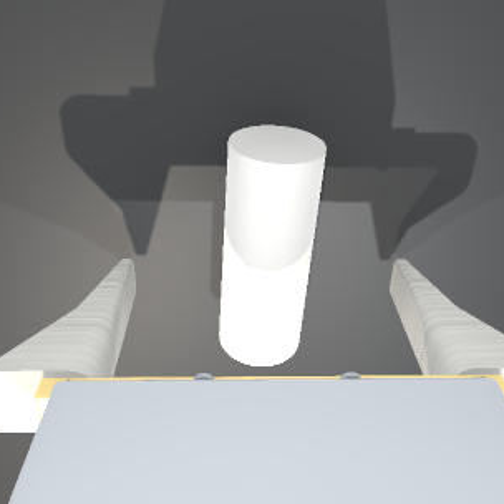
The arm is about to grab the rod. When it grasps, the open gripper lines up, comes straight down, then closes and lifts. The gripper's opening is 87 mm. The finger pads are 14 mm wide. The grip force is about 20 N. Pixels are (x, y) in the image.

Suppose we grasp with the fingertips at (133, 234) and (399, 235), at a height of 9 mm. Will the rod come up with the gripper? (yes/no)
yes
